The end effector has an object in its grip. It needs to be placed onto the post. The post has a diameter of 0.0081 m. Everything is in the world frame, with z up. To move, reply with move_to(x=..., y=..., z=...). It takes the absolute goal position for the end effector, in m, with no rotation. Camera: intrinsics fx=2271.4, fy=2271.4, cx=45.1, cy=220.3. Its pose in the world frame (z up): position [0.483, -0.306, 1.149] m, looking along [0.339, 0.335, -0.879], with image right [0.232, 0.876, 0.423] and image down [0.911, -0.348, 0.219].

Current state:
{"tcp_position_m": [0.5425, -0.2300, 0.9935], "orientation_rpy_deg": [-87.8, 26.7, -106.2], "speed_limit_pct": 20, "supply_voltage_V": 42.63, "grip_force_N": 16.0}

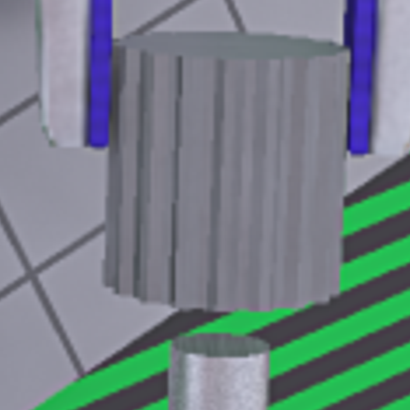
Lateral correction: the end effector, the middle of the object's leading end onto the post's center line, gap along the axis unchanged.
move_to(x=0.5425, y=-0.2299, z=0.9935)
